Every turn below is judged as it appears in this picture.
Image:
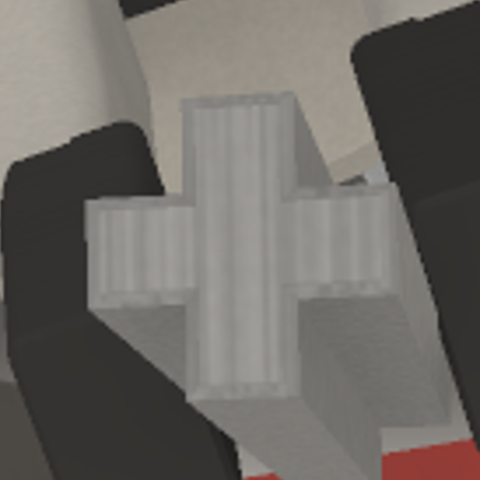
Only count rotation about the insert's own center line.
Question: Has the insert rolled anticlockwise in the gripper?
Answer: No
